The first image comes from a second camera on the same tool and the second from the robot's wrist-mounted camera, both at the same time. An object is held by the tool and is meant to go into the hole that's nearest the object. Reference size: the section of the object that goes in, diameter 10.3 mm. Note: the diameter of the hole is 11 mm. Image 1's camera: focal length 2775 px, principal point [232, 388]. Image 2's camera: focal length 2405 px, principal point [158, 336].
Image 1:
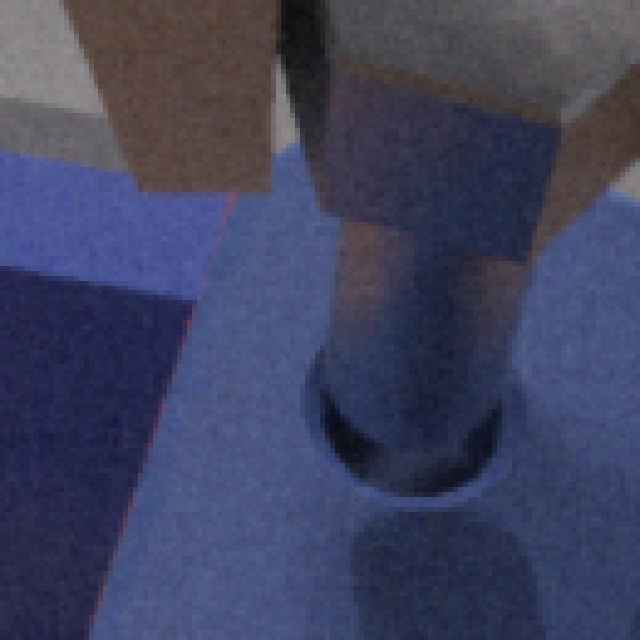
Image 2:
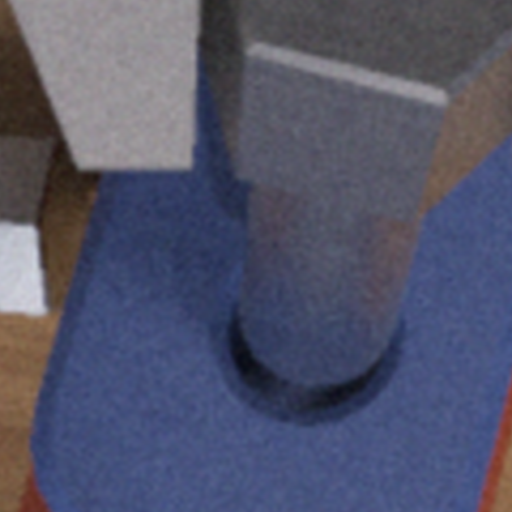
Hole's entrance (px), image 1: [414, 405]
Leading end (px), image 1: [414, 365]
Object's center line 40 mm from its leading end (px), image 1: [470, 67]
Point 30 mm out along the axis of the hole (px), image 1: [488, 152]
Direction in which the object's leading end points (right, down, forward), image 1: [0.00, 0.32, 0.95]
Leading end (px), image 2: [317, 312]
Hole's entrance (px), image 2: [306, 329]
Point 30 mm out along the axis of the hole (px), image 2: [305, 216]
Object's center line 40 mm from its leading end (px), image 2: [365, 53]
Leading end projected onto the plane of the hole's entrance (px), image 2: [317, 329]
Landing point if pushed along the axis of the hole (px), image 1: [403, 404]
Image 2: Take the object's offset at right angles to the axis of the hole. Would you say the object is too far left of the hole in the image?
No
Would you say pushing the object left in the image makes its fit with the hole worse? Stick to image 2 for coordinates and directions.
No
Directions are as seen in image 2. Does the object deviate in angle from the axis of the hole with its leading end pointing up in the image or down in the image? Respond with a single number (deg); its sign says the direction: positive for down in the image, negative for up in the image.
6
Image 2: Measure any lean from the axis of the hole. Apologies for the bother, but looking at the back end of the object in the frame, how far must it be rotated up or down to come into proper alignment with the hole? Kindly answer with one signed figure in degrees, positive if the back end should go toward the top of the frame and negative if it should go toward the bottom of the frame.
-6°
